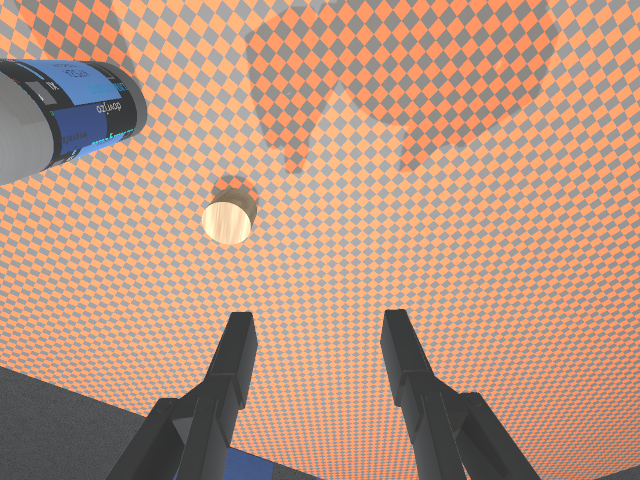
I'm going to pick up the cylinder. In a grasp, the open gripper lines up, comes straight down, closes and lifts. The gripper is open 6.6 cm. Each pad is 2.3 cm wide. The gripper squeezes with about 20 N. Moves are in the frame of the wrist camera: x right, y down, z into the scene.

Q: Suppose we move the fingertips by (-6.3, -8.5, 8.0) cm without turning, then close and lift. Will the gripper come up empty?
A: Yes

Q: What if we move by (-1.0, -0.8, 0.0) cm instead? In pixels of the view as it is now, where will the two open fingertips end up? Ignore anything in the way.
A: (236, 314) and (362, 312)
